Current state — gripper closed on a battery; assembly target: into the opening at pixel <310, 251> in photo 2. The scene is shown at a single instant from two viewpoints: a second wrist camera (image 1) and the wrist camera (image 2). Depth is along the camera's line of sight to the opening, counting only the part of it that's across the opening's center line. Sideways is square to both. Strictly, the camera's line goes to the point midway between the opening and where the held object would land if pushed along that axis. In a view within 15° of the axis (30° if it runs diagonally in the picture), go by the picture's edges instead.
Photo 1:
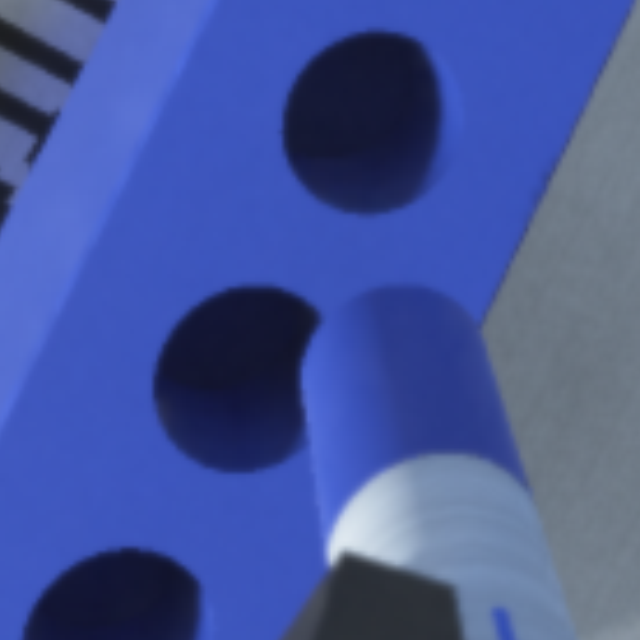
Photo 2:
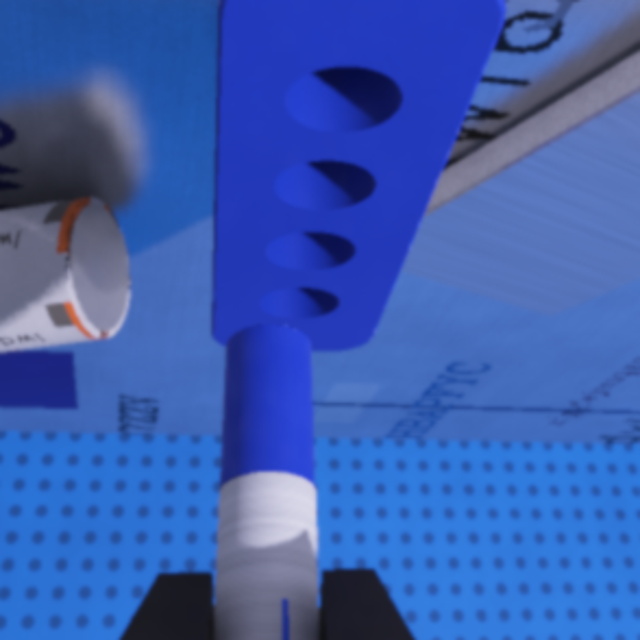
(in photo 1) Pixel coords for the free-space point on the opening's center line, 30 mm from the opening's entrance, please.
(329, 573)
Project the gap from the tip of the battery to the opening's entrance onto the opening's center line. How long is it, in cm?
1.00 cm
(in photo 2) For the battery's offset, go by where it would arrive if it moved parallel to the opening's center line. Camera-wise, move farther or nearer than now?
Nearer
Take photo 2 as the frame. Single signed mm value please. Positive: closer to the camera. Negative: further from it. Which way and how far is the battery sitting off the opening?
-5.4
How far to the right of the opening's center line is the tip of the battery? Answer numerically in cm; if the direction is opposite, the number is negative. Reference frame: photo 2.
-0.53
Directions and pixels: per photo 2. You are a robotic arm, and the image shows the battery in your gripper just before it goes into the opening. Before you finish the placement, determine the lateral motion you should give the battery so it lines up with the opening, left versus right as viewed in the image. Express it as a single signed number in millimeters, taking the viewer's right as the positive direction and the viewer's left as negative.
+5.3 mm
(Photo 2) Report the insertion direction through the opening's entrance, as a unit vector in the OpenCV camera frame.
[-0.03, -0.85, 0.53]
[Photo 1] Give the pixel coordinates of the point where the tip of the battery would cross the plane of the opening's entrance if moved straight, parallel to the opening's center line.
(363, 318)
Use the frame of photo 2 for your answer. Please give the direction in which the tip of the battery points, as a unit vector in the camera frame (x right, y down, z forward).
[-0.04, -0.73, 0.68]
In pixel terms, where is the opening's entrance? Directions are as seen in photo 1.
(248, 378)
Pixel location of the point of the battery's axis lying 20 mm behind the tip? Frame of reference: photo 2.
(267, 505)
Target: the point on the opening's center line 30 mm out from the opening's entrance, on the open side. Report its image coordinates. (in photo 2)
(315, 504)
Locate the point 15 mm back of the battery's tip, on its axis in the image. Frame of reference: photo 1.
(427, 512)
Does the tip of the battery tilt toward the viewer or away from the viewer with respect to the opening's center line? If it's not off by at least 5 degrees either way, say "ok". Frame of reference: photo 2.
away
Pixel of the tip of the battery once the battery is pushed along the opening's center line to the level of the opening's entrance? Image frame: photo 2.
(269, 270)
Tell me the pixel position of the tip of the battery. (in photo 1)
(394, 368)
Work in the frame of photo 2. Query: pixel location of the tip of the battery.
(268, 344)
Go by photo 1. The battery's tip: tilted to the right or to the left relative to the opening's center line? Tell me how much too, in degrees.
8.6 degrees right
